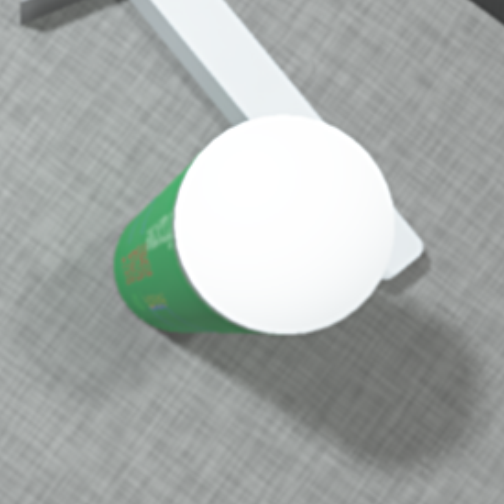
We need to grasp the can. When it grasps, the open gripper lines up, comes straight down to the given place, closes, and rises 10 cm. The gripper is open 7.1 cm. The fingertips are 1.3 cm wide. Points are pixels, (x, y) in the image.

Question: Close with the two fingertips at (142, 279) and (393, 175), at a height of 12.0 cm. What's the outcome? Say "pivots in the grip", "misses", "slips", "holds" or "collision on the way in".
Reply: holds
